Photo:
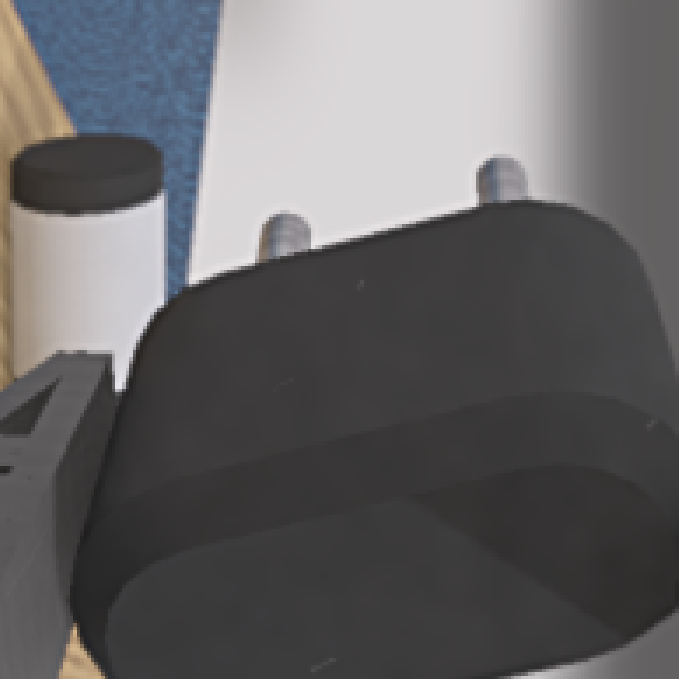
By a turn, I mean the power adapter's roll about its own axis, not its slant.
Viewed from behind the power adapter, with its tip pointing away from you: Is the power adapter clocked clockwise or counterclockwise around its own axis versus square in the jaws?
Counterclockwise
